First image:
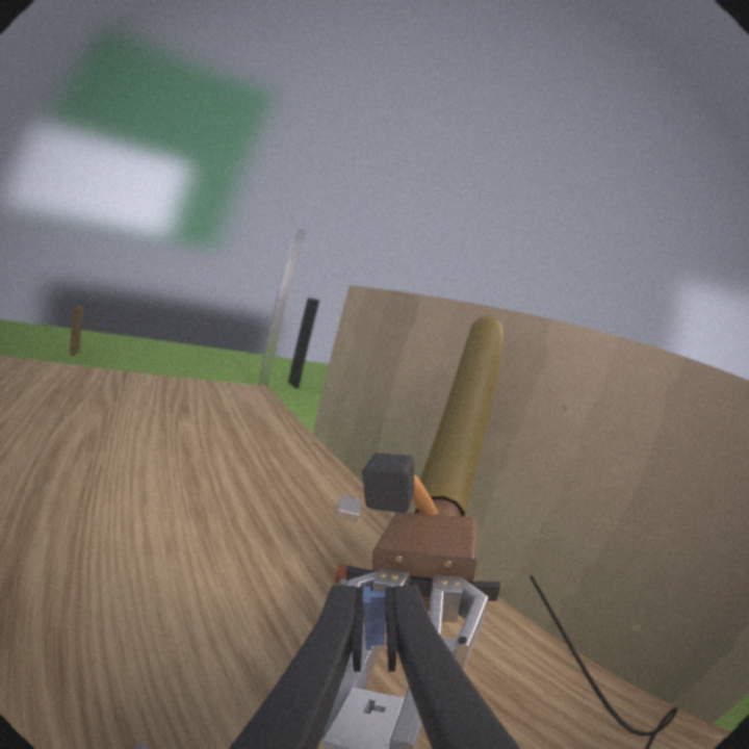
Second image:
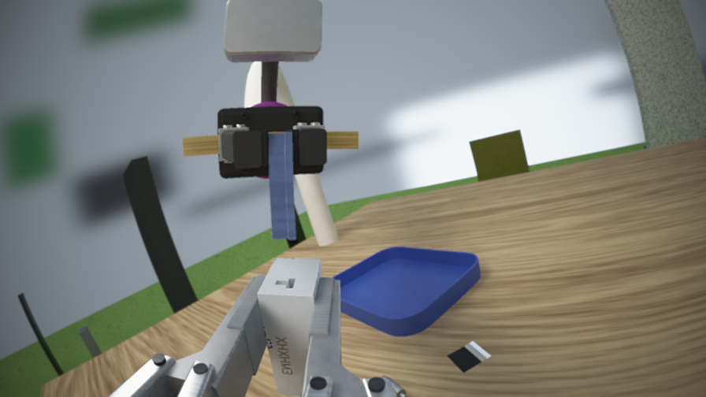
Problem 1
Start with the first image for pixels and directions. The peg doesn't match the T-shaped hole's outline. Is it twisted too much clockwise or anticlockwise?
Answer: anticlockwise

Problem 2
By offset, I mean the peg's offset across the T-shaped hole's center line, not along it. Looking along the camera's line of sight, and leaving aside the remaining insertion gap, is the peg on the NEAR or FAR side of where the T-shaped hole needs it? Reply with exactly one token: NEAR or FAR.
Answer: FAR

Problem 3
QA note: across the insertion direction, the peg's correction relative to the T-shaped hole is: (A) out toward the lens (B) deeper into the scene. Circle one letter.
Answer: A

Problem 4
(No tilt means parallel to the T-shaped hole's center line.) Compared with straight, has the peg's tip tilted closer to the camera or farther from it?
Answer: Farther from the camera.

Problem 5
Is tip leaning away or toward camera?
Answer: away

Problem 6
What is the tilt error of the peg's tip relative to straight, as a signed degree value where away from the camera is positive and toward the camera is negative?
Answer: +11°
